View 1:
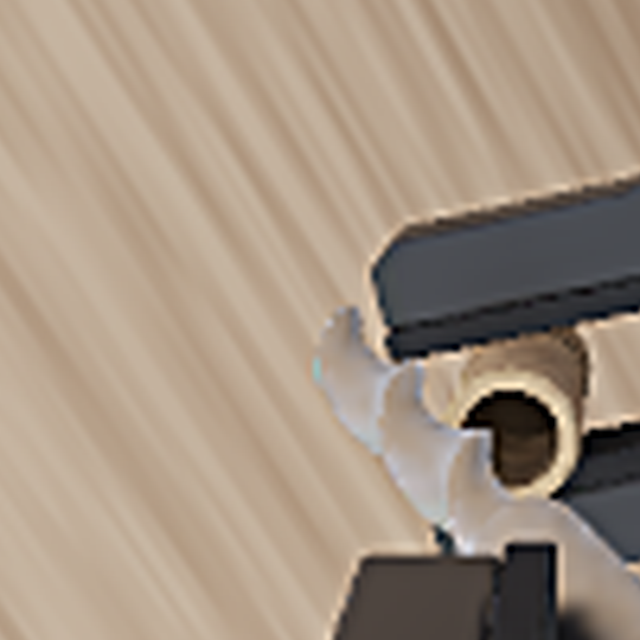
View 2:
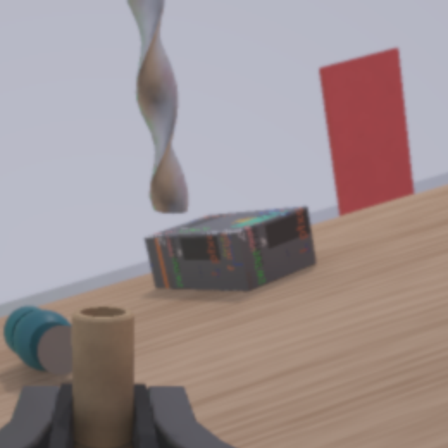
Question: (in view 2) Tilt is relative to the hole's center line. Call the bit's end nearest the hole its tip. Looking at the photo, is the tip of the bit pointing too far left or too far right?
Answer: It's pointing too far right.
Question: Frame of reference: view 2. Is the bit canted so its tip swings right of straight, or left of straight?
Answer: Right
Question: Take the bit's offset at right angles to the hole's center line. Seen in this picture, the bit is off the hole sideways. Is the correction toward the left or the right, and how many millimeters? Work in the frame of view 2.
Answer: Toward the left, 9 mm
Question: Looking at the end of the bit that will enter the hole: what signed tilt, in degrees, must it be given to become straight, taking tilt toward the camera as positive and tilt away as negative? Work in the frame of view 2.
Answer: 18°
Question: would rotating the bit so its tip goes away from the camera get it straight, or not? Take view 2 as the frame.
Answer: no
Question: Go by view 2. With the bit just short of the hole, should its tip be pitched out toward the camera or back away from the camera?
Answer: Out toward the camera
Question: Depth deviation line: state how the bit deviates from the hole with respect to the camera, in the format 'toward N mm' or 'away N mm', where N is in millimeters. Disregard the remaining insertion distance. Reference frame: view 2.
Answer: away 8 mm
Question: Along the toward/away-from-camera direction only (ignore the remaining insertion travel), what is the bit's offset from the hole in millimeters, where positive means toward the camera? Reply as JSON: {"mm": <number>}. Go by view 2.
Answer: {"mm": -8}
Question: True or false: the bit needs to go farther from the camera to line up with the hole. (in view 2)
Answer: False
